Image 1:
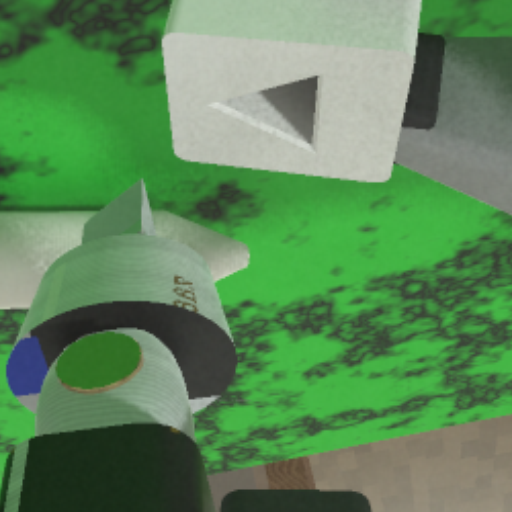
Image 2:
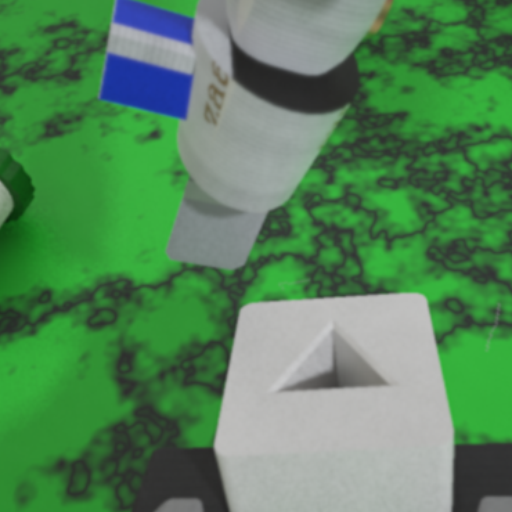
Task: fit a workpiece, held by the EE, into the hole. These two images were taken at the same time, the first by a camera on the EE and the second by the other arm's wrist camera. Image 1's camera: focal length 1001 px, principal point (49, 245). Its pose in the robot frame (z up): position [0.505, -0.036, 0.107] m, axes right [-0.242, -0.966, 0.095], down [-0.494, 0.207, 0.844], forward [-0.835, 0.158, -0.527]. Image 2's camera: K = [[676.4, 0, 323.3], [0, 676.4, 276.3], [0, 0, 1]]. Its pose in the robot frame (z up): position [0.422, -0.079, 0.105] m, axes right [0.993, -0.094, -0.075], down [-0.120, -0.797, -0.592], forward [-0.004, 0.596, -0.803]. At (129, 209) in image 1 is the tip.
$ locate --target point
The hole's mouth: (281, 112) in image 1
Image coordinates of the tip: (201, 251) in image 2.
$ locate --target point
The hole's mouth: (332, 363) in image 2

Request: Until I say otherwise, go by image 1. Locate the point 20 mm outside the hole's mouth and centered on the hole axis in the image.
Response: (248, 283)
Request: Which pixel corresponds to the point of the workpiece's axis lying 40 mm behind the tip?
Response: (114, 455)
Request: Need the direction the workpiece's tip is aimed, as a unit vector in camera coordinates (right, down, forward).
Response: [0.10, -0.55, 0.83]
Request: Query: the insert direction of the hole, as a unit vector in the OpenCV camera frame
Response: [0.26, -0.85, 0.45]
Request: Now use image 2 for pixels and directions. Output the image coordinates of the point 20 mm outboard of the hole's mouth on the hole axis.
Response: (314, 184)
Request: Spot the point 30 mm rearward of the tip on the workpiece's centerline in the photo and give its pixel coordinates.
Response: (284, 29)
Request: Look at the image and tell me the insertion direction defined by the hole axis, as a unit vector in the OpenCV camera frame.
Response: [0.08, 0.84, 0.54]
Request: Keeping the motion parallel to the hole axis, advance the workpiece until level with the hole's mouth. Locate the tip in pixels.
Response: (208, 283)
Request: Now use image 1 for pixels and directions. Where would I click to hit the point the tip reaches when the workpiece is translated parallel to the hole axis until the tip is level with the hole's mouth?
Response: (137, 177)
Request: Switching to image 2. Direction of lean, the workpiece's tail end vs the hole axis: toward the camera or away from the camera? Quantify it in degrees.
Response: toward, 18°
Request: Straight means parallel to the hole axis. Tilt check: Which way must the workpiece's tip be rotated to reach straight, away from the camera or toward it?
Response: The tip must be rotated 18° toward the camera.
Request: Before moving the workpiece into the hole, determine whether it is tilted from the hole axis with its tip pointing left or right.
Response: left
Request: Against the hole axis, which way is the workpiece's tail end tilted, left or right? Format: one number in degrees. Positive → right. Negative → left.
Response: +24
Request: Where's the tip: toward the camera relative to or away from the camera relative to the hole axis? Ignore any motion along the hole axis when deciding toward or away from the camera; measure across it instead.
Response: away
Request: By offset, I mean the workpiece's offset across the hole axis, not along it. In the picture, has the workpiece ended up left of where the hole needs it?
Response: Yes
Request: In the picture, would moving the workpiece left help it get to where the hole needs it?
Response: No
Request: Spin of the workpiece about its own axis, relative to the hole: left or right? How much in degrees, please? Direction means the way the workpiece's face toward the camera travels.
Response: right, 10°
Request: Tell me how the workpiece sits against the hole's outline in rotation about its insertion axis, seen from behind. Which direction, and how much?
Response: Counterclockwise, 10 degrees
